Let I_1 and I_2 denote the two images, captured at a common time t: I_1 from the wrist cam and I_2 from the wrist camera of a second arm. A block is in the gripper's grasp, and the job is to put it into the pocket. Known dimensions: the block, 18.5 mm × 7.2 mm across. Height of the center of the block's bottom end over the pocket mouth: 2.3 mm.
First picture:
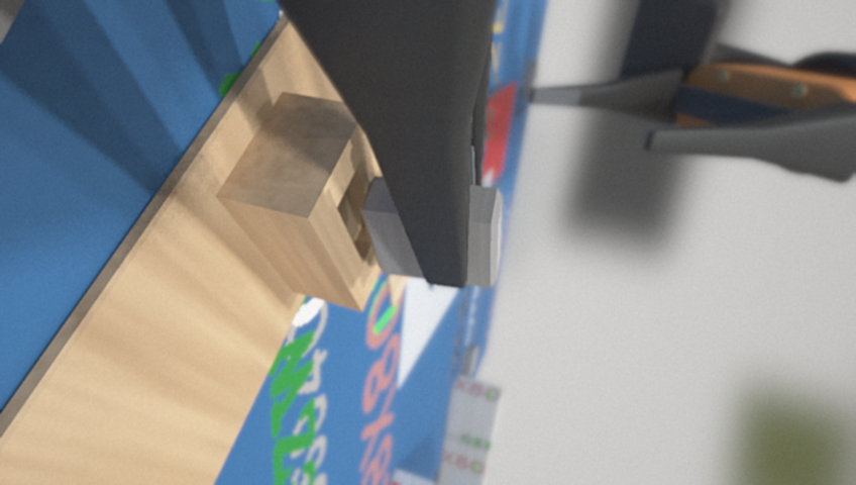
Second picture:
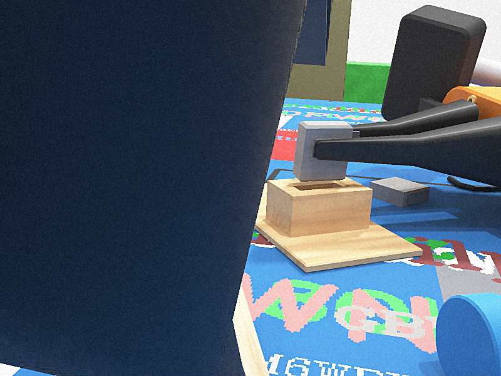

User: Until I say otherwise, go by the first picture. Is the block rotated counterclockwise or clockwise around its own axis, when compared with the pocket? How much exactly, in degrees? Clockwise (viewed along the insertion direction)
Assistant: Clockwise, 5 deg
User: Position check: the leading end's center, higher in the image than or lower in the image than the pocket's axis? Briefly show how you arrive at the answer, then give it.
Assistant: Leading end at [374, 227], pocket at [364, 219]
Gap along the axis ≈ 2.3 mm
Pushed straight in, it lands at [362, 224]
Its miss has a component of 5.3 px down in the image
Scale that way ≈ 5.74 px/mm
Offset = 5.3 / 5.74 = 0.9 mm
Answer: Lower
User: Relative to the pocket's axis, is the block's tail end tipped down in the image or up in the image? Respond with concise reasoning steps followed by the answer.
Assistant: Leading end at [374, 227]
20 mm back along its center line: [489, 240]
If it were straight, that would be at [486, 253]
The difference has a component of 13.6 px up in the image
At about 6.11 px/mm, that's 13.6 / 6.11 = 2.2 mm
Its tail end leans asin(2.2 / 20) = 6° that way, so its leading end points down in the image
Answer: Up
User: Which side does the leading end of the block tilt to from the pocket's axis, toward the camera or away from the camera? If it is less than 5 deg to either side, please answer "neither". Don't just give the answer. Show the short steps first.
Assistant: If it were straight, the block would be seen about 69° from end-on
It's seen about 72° from end-on
Its tail end leans 72 - 69 = 3° away from the camera, so its leading end points toward the camera
Answer: neither
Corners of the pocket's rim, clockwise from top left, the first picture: [360, 166], [383, 229], [367, 265], [340, 206]
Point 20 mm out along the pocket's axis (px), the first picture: [474, 245]
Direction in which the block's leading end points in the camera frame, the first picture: [-0.97, -0.12, 0.20]
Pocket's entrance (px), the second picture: [319, 184]
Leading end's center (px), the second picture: [318, 178]
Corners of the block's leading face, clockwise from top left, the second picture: [295, 176], [335, 175], [341, 180], [300, 181]
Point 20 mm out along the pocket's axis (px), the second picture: [323, 132]
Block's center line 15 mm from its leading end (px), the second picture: [323, 140]
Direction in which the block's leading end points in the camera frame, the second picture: [-0.08, 0.92, 0.39]
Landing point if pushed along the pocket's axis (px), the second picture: [318, 184]
